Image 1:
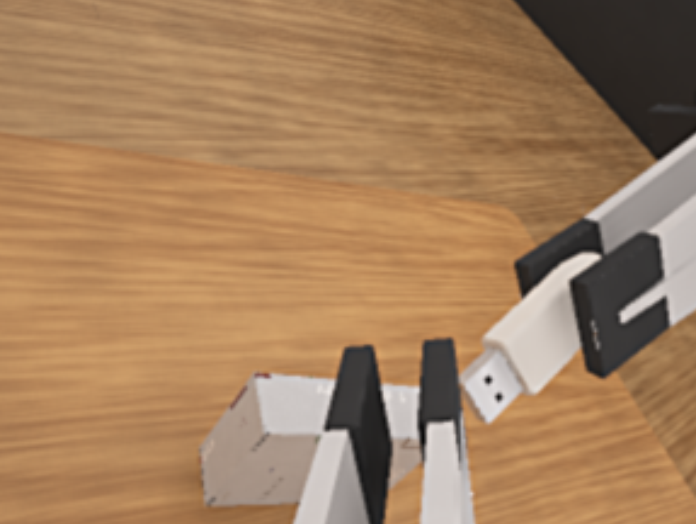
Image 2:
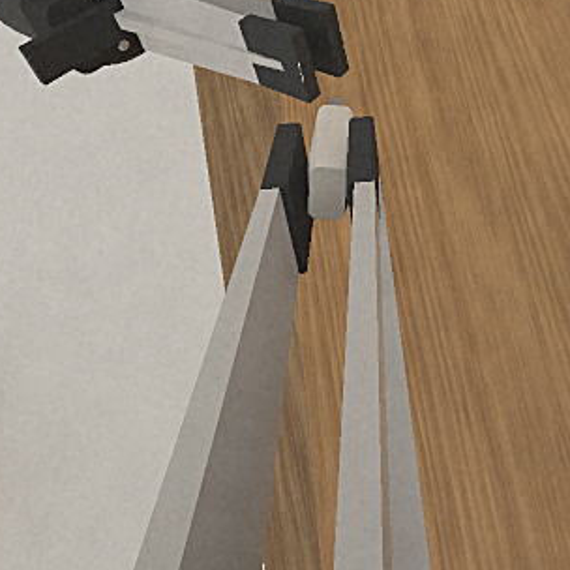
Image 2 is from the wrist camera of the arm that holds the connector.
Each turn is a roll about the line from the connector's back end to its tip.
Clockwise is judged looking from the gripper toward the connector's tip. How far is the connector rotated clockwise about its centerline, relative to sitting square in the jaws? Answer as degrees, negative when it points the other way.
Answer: 11
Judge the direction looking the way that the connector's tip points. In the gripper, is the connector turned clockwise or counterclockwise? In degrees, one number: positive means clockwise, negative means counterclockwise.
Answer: 11
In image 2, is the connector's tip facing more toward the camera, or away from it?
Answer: away
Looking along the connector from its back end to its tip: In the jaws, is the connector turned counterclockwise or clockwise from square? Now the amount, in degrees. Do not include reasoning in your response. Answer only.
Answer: clockwise, 11 deg
